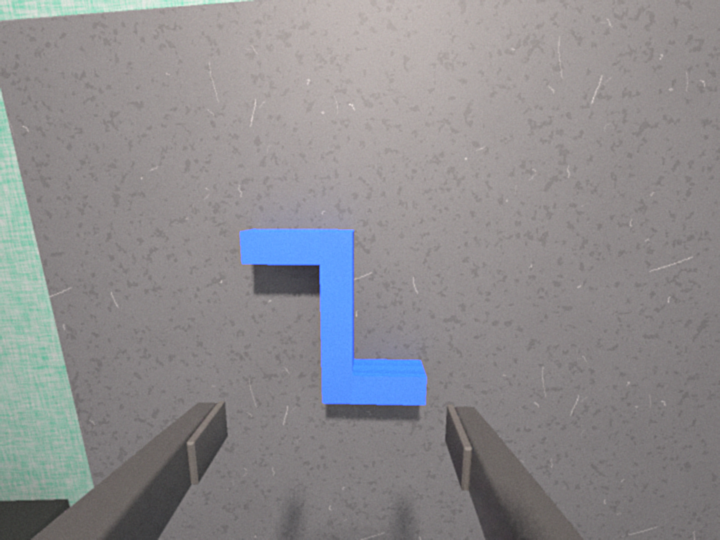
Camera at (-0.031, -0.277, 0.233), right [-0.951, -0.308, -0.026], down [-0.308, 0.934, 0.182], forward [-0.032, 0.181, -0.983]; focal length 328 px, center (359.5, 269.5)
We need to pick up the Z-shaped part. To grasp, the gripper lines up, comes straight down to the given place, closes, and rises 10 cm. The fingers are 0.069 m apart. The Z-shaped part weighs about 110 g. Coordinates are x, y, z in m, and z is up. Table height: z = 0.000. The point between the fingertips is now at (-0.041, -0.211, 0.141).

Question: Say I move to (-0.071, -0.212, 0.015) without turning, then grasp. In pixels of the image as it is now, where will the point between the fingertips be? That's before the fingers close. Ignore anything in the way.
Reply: (394, 317)

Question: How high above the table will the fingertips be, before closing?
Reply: 0.015 m

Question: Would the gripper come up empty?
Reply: Yes.

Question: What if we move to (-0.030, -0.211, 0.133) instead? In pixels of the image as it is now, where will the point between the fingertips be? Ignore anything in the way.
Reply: (306, 395)

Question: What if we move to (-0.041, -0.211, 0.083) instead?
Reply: (347, 345)

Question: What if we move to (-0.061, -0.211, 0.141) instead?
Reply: (396, 438)

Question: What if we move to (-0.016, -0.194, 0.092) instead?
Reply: (284, 369)

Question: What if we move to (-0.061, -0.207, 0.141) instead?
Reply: (391, 450)

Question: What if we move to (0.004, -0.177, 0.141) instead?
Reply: (175, 467)

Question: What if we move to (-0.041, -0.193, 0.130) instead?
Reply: (323, 443)
